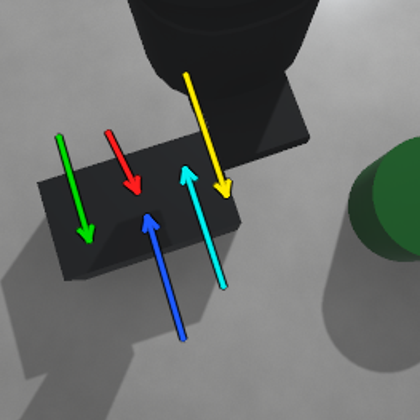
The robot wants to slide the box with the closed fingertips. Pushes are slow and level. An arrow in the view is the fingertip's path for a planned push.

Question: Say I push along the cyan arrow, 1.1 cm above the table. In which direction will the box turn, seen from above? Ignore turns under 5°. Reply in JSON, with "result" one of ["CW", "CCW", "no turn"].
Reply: {"result": "CCW"}
